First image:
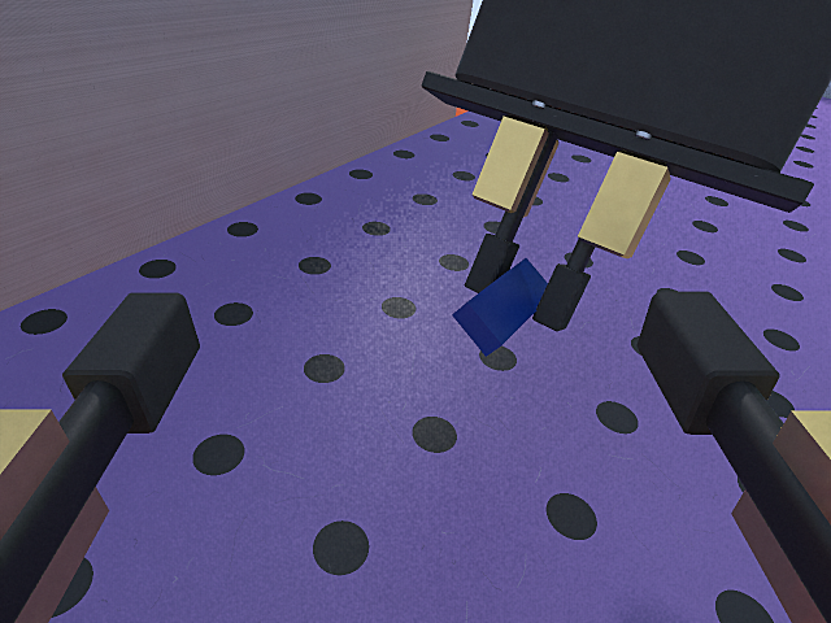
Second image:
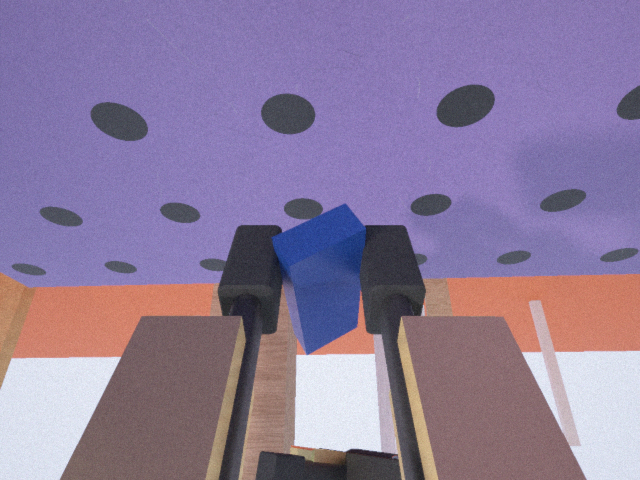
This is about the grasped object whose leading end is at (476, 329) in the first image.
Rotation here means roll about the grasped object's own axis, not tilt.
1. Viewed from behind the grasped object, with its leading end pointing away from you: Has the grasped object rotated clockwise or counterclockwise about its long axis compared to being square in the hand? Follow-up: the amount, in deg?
Counterclockwise, 30 degrees
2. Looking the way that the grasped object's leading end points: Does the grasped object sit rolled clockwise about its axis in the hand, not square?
No
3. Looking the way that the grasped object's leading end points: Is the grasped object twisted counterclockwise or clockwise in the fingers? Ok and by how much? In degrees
Counterclockwise, 30 degrees
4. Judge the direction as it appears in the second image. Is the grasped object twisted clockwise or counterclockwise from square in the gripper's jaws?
Counterclockwise
